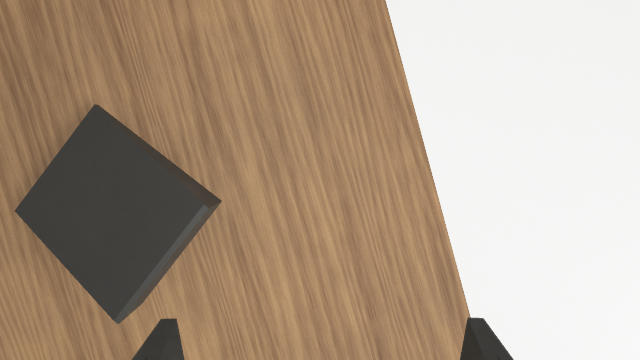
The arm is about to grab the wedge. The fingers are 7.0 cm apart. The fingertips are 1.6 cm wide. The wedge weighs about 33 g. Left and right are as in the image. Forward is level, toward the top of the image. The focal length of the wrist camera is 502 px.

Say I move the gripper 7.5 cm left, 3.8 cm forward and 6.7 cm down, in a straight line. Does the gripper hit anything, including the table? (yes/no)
yes

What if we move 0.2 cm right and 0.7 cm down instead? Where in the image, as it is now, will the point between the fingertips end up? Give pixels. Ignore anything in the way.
[330, 331]

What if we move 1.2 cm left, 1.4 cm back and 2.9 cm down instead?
[282, 350]

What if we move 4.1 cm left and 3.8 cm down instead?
[194, 296]
